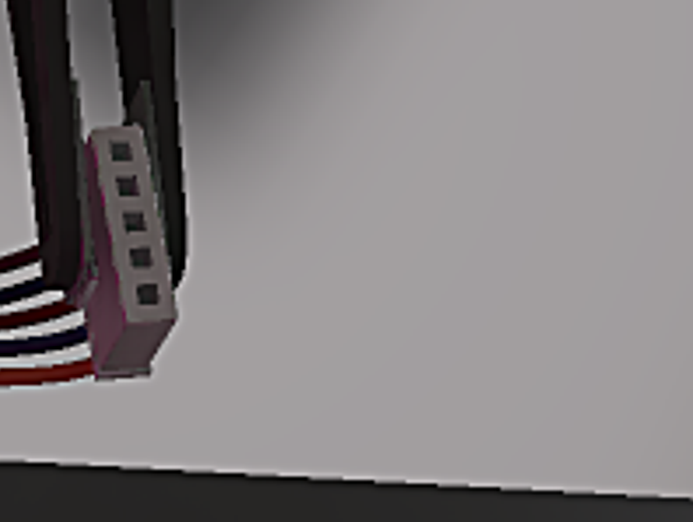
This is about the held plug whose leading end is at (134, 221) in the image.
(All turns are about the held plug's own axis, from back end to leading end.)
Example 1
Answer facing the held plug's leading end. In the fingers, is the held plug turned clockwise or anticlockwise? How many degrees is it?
anticlockwise, 5°

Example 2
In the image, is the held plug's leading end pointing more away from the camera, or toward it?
toward
